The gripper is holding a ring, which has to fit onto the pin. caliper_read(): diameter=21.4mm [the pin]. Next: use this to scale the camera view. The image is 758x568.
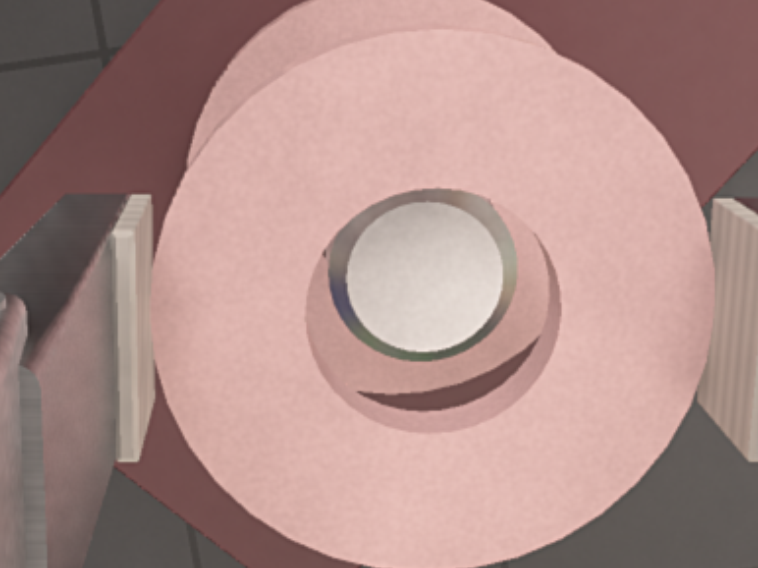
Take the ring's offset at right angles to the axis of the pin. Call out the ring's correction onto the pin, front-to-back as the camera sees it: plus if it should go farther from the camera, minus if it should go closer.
-1.3 mm
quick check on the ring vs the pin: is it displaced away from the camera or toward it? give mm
away from the camera, 1.3 mm
